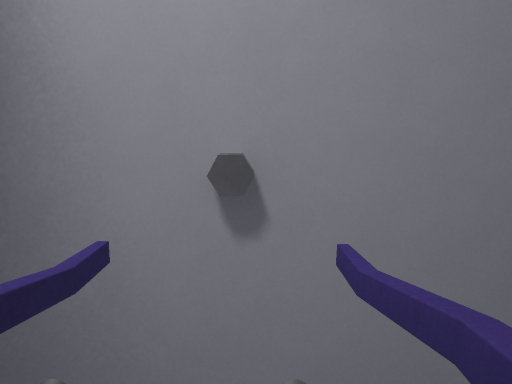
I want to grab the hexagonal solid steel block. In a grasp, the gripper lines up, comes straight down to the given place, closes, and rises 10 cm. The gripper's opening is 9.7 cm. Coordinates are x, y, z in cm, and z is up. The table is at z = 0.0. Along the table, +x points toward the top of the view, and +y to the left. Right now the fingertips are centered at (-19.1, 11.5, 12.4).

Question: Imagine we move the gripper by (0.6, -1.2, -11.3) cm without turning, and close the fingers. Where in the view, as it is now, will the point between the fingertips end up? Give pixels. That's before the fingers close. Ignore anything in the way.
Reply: (250, 192)

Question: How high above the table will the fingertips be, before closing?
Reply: 1.1 cm

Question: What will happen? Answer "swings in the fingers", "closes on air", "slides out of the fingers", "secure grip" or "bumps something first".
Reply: slides out of the fingers

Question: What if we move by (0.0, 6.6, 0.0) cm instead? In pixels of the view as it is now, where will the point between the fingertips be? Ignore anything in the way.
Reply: (66, 254)

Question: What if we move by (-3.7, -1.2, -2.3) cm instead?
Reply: (252, 304)
